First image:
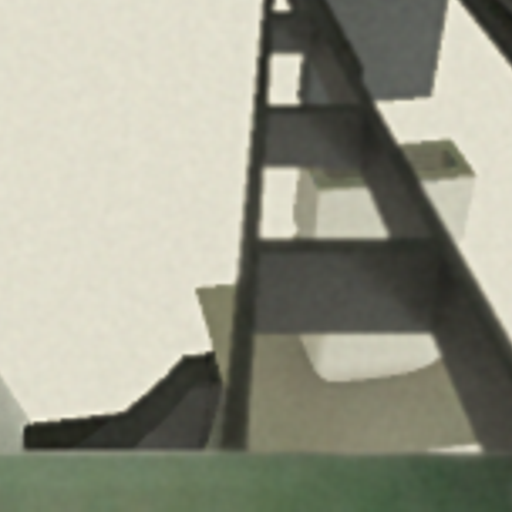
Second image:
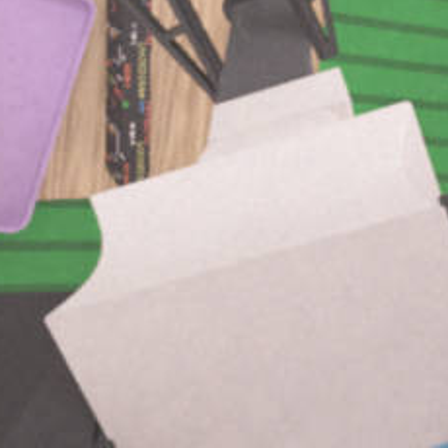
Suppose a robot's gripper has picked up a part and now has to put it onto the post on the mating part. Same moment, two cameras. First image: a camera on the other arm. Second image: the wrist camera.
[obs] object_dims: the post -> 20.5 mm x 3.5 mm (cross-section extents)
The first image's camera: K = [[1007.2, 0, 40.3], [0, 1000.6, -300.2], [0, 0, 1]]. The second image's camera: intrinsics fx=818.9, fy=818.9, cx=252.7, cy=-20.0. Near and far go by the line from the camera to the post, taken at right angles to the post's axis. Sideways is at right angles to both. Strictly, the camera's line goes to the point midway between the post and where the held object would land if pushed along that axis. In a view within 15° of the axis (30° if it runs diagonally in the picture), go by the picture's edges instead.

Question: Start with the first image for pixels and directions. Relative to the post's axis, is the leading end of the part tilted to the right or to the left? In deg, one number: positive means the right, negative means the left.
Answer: 1

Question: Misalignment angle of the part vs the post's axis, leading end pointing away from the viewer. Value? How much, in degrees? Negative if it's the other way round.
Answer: -1

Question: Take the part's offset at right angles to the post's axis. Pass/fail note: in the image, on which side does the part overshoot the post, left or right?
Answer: Right

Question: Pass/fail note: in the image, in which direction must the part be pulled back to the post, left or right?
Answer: Left

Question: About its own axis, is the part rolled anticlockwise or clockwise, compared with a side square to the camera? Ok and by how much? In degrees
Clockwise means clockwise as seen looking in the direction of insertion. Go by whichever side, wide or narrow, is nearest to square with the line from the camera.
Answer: clockwise, 32°
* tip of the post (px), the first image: (364, 95)
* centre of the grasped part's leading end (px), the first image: (388, 163)
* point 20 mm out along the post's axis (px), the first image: (349, 199)
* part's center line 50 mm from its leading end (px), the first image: (347, 392)
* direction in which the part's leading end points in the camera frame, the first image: [0.02, -0.94, -0.35]
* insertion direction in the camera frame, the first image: [0.01, -0.95, -0.33]
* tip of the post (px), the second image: (264, 92)
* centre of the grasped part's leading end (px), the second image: (281, 104)
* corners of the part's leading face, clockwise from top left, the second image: (212, 105), (338, 66), (351, 102), (226, 140)
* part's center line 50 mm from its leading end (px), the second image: (283, 284)
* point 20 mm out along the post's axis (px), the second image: (262, 141)
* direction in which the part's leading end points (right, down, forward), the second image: [0.03, -0.32, 0.95]
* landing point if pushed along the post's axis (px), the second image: (282, 78)
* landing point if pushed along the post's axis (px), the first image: (398, 101)
